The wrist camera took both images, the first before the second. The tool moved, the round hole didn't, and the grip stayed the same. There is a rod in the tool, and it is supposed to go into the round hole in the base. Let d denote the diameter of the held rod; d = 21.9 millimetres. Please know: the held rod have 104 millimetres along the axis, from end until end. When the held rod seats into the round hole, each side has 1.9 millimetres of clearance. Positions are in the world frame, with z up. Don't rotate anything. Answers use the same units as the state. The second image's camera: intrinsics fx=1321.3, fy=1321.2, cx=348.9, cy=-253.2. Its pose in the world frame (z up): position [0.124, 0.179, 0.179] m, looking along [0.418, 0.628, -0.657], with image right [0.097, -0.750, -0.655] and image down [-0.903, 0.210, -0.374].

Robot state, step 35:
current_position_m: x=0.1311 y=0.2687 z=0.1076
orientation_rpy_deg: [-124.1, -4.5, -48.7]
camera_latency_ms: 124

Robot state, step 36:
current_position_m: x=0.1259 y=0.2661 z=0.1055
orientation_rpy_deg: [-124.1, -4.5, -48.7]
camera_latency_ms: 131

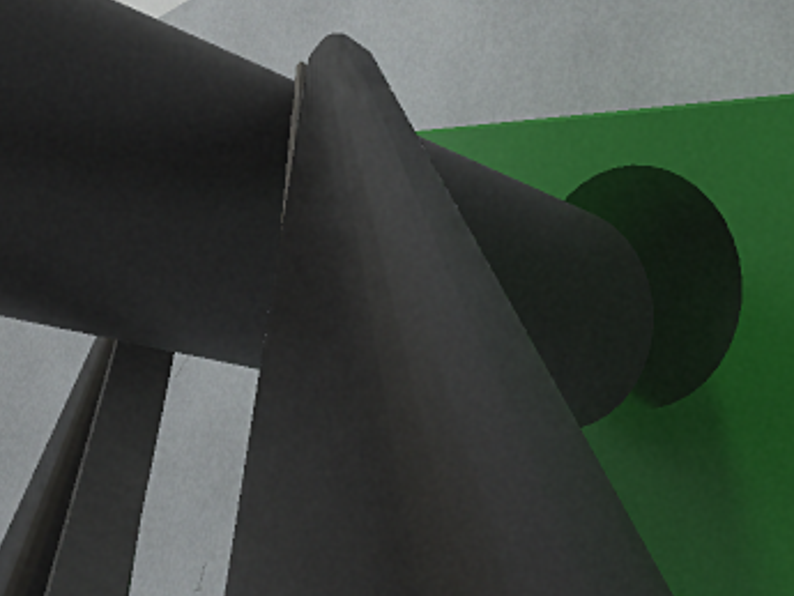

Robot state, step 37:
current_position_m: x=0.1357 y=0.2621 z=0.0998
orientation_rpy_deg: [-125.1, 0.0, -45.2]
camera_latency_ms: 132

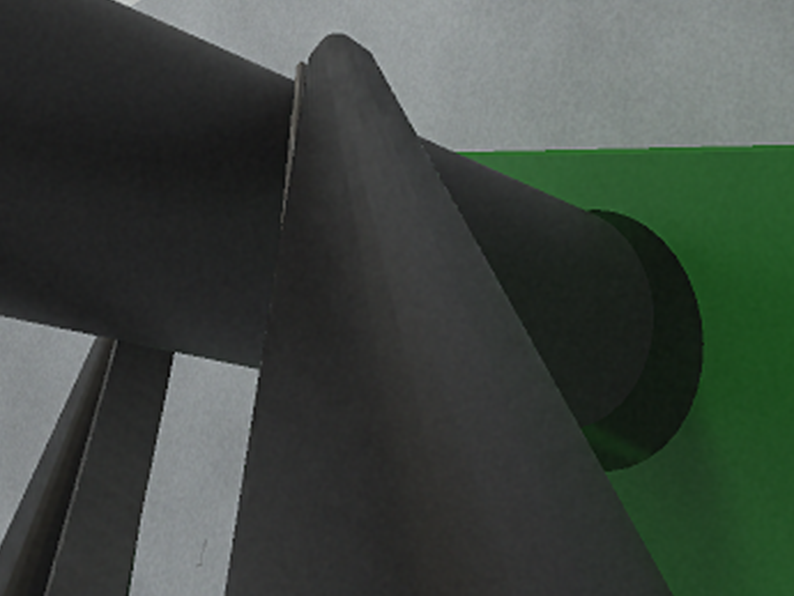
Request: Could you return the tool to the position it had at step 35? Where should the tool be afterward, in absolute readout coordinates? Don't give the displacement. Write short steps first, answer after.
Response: Now at x=0.1357 y=0.2621 z=0.0998
Move by x=-0.0046 y=0.0066 z=0.0078
x: 0.1357 - 0.0046 = 0.1311
y: 0.2621 + 0.0066 = 0.2687
z: 0.0998 + 0.0078 = 0.1076
Answer: x=0.1311 y=0.2687 z=0.1076
